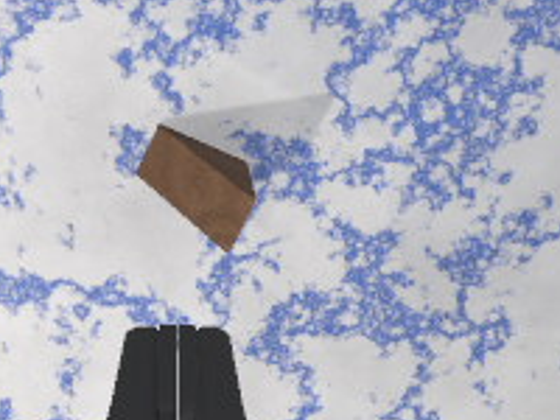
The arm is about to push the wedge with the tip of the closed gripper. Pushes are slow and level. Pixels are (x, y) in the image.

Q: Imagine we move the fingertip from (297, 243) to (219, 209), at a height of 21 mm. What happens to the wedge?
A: It slides, and turns clockwise by about 20° (seen from above).
